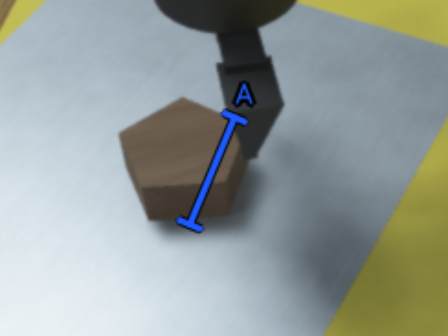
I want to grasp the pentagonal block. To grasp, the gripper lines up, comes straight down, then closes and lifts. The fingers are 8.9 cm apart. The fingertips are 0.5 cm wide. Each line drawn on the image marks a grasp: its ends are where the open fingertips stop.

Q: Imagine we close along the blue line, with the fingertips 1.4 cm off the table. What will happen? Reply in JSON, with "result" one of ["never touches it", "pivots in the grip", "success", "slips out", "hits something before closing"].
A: {"result": "success"}
